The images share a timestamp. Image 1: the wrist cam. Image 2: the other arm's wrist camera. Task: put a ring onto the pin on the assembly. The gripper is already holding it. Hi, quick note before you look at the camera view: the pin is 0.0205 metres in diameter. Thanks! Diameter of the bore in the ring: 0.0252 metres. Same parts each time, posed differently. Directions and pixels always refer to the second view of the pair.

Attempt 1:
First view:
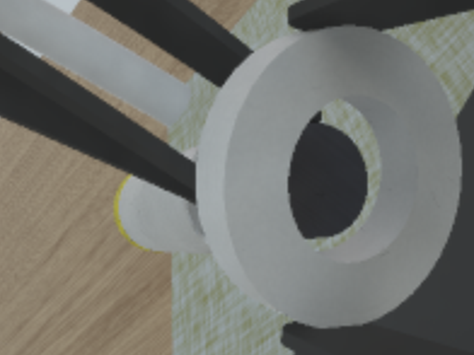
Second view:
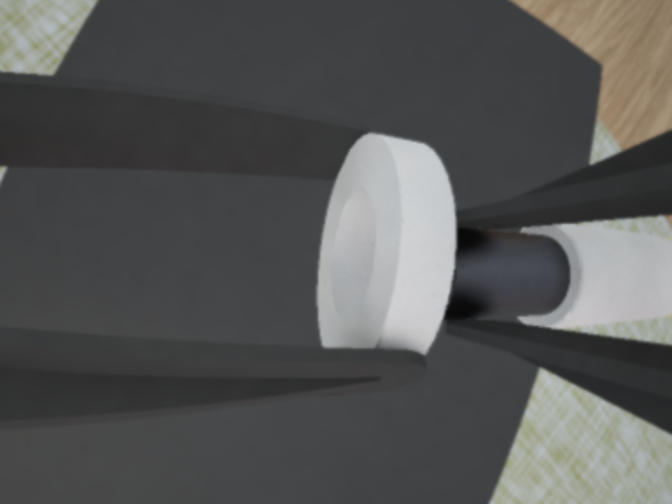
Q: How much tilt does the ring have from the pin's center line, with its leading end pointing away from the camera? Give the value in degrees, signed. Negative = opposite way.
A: -11

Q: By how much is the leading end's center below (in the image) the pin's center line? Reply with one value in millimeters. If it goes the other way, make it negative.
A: -2.5

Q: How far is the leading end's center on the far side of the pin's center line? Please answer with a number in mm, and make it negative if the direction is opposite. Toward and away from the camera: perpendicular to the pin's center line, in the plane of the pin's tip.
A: -4.4

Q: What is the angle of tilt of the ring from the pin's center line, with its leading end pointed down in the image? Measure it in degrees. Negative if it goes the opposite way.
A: 5
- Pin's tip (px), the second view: [425, 273]

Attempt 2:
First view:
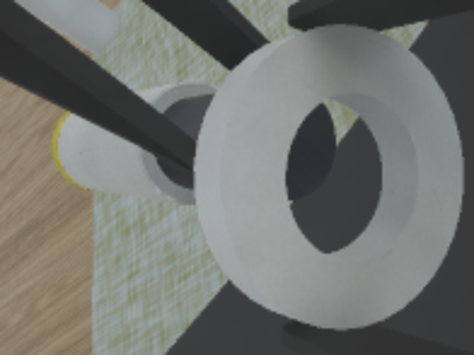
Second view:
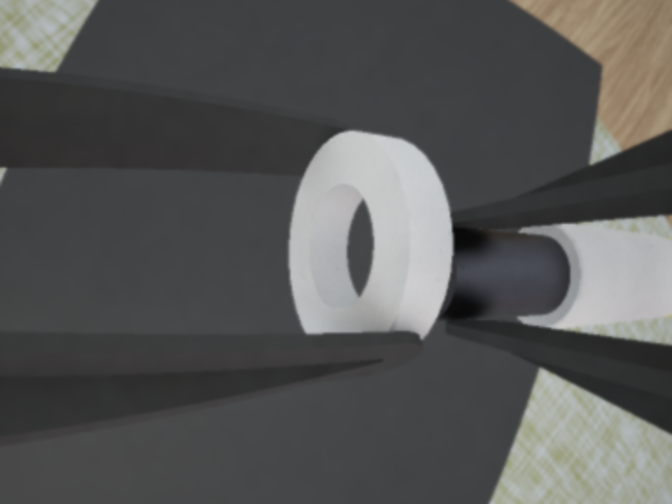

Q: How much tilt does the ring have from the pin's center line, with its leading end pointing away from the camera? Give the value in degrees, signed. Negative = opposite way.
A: 2

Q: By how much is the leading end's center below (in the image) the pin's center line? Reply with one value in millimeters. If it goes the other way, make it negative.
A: -4.8

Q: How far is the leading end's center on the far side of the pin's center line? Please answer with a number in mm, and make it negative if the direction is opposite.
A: 3.3

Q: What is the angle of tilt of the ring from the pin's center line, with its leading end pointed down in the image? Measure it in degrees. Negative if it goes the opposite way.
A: 0
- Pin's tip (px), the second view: [425, 273]

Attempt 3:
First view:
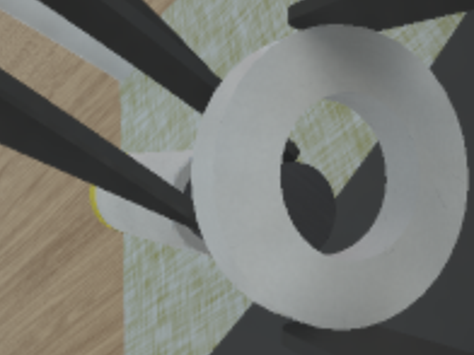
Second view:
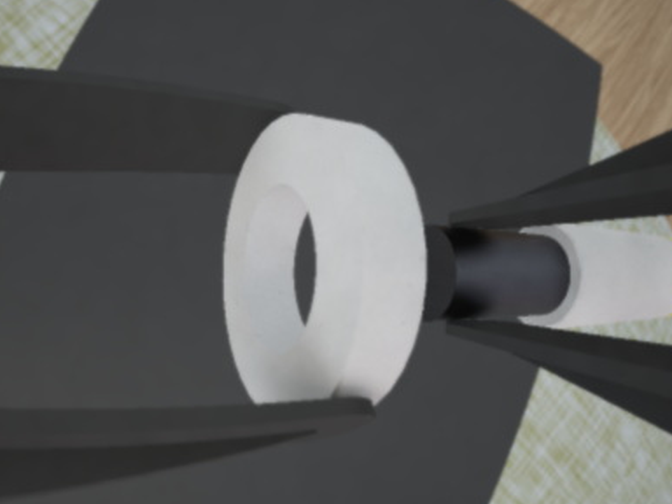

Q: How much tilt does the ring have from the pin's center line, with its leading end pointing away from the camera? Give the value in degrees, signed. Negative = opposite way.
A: 4

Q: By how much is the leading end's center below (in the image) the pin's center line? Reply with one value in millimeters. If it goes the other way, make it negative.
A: -0.3

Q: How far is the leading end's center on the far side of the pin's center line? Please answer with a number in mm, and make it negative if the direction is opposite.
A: -15.3

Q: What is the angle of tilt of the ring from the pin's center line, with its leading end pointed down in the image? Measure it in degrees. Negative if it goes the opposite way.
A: 0
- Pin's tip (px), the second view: [425, 273]
